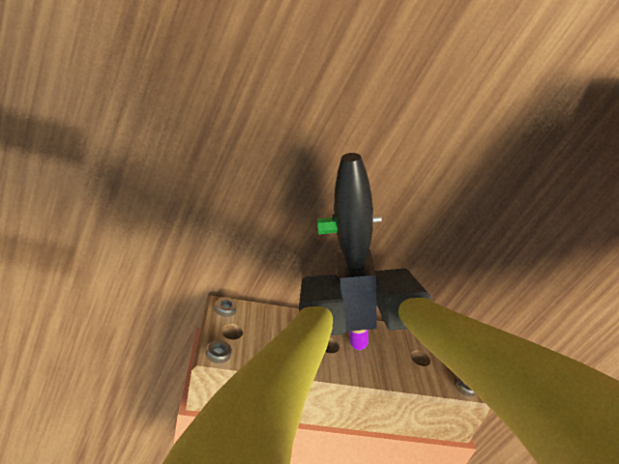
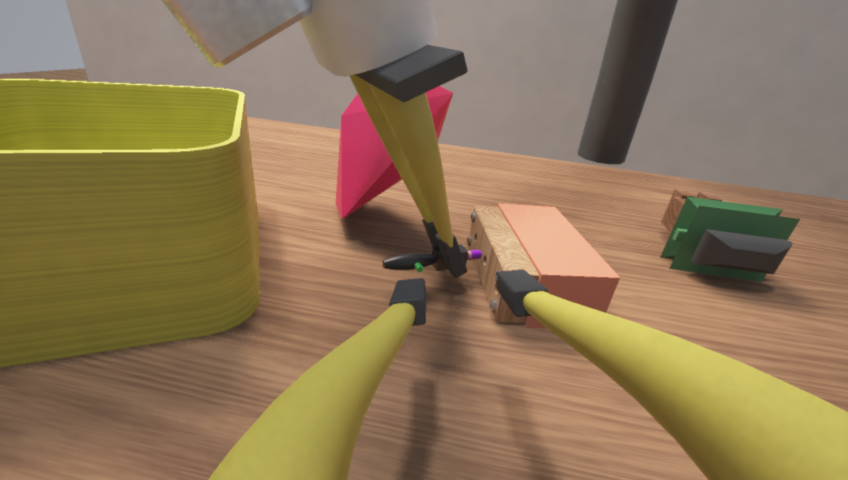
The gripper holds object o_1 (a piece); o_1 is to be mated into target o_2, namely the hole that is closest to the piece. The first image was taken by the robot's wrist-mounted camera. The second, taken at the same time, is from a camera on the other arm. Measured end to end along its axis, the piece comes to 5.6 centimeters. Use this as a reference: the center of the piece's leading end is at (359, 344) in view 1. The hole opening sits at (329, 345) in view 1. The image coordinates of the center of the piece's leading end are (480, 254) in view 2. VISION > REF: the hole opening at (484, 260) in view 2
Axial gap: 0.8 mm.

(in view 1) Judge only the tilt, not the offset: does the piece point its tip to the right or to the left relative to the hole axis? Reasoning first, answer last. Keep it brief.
Tip at (359, 344)
50 mm back along its center line: (352, 182)
If it were straight, that would be at (422, 182)
The difference has a component of 65.3 px to the left
At about 4.65 px/mm, that's 65.3 / 4.65 = 14.0 mm
Its tail end leans asin(14.0 / 50) = 16° that way, so its tip points to the right
=> right
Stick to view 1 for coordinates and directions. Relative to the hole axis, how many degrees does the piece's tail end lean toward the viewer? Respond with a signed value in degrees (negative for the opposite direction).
8
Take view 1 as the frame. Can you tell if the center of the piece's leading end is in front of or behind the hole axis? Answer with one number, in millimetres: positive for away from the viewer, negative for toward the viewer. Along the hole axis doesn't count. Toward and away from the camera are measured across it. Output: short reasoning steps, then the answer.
View 1: tip at (359, 344), hole at (329, 345)
View 2: tip at (480, 254), hole at (484, 260)
Let g be the gap along the axis, d the offset away from view 1's camera, and s the offset to the right in view 1
s ≈ 7.4 mm
In view 1 it looks 3.1 mm out along the axis: 0.73 g + 0.68 d - 0.03 s = 3.1
In view 2 it looks 2.8 mm out along the axis: 0.96 g + 0.21 d + 0.17 s = 2.8
Solving: g = 0.7 mm, d = 4.1 mm
=> 4.1
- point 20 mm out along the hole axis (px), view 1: (348, 288)
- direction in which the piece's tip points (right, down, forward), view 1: [0.09, 0.82, 0.56]
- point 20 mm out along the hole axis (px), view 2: (448, 258)
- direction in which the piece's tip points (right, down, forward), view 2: [0.92, -0.08, 0.39]
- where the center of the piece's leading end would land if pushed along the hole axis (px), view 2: (481, 254)
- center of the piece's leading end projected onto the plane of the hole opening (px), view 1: (358, 346)
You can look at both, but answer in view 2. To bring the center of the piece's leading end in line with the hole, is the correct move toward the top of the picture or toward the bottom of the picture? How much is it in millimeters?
3.1 mm down
